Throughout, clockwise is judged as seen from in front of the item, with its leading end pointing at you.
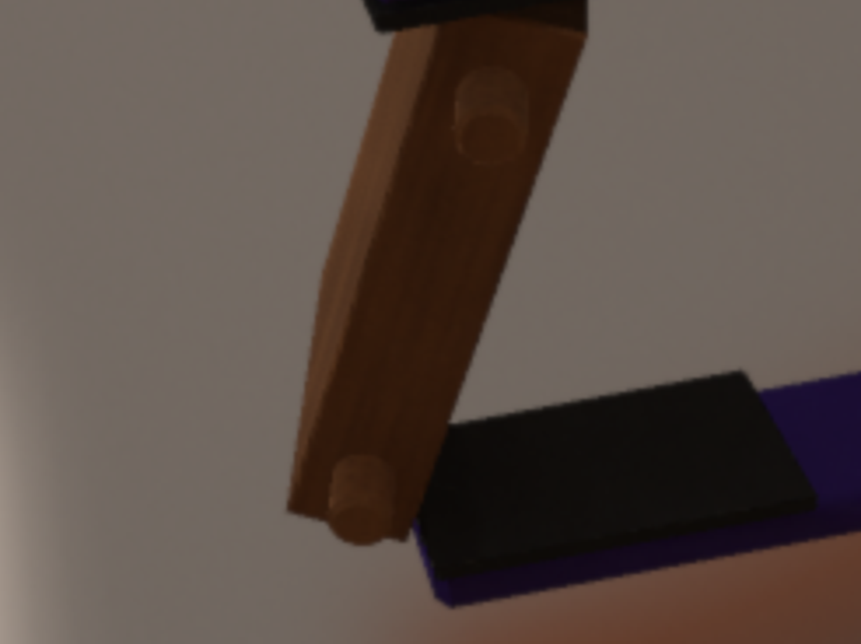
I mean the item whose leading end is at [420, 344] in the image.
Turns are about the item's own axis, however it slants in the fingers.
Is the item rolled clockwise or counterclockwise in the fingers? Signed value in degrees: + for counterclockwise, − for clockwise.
-20

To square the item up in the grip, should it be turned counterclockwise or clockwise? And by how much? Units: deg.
counterclockwise, 20°
